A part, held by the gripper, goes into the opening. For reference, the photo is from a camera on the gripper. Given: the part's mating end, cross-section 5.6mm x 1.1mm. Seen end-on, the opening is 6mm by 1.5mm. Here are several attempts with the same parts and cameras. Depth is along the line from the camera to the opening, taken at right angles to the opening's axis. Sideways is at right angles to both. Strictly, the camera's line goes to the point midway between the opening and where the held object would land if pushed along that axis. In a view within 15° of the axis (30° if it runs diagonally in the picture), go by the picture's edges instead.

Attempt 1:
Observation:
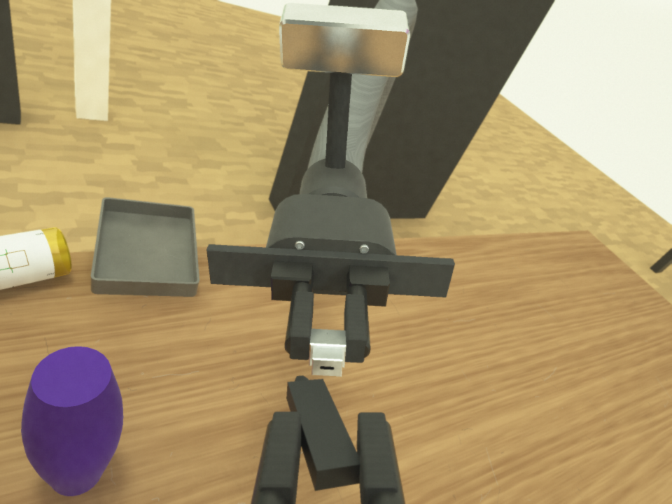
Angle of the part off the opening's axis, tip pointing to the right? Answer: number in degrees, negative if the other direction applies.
-16
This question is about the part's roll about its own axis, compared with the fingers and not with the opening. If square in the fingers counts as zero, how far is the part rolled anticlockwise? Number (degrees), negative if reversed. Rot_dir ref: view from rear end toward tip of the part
-5
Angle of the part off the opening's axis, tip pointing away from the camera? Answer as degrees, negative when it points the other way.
-1
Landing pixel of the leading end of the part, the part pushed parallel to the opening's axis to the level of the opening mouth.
(300, 369)

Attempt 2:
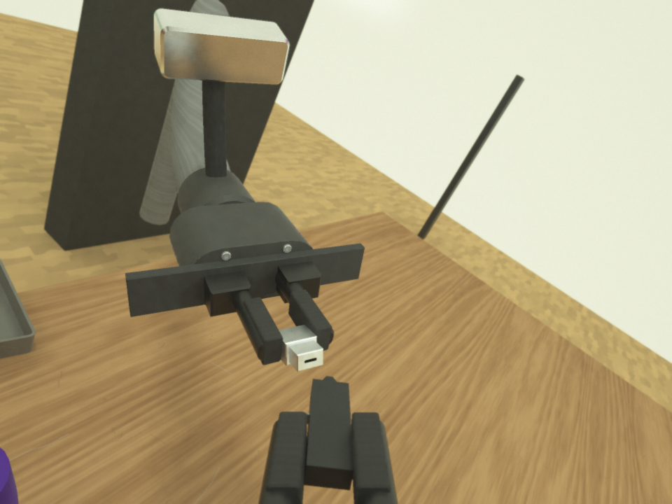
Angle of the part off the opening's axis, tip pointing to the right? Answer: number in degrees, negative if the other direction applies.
23
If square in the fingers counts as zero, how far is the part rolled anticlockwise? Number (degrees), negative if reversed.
-8
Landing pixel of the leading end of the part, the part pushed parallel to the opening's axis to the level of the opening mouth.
(313, 360)
